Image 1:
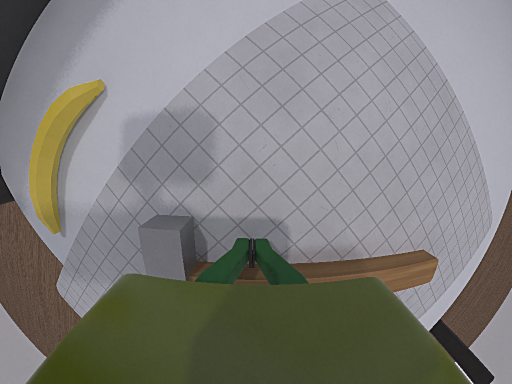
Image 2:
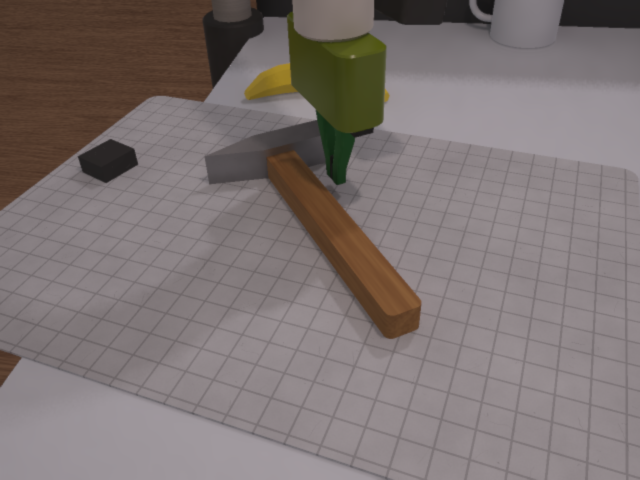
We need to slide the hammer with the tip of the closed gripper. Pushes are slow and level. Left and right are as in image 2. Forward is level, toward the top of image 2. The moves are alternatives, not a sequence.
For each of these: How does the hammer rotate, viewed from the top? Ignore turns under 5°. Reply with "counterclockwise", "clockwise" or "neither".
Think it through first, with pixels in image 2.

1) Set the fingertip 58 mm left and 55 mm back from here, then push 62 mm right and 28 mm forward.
Center of mass: (284, 159)
Path: (269, 214) to (340, 193)
Looking along the push, its line passes 72 mm right of the center of mass.
Pushing on the right turns it counterclockwise.
Answer: counterclockwise

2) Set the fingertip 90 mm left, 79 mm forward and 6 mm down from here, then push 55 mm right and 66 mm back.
Center of mass: (284, 159)
Path: (248, 143) to (299, 177)
Looking along the push, its line passes 1 mm left of the center of mass.
That leaves almost no lever to turn it.
Answer: neither

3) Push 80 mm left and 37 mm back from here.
Center of mass: (284, 159)
Path: (336, 177) to (247, 202)
Looking along the push, its line passes 47 mm left of the center of mass.
Pushing on the left turns it clockwise.
Answer: clockwise
